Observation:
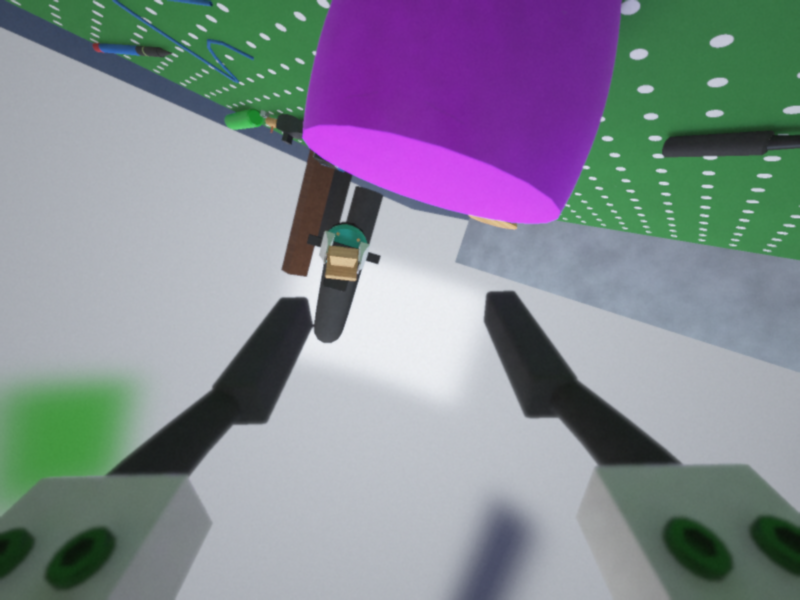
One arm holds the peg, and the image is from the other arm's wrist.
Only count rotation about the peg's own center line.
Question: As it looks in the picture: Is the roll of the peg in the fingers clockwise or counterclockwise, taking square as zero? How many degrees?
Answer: 9° counterclockwise
